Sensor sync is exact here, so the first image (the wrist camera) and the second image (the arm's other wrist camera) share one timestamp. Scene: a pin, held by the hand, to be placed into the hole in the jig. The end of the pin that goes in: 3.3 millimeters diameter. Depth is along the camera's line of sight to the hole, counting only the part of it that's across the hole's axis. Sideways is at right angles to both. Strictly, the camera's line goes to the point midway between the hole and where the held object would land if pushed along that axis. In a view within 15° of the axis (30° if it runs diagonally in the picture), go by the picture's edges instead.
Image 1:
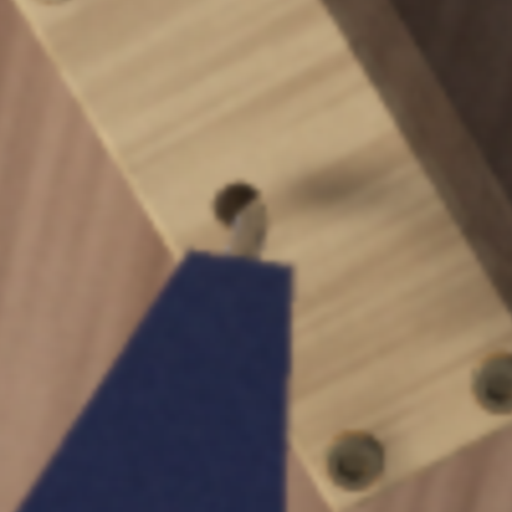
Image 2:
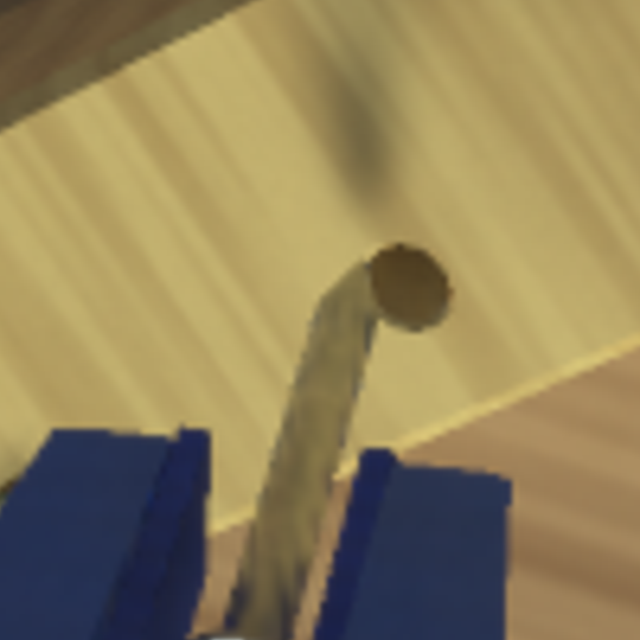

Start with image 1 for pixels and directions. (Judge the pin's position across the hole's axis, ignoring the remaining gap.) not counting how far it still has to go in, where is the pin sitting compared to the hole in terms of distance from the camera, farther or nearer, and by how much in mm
nearer, 2 mm
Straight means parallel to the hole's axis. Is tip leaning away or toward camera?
toward
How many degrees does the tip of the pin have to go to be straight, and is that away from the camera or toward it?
11°, away from the camera
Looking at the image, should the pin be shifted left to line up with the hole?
Yes
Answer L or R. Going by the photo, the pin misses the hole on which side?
R
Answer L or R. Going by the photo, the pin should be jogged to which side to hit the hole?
L
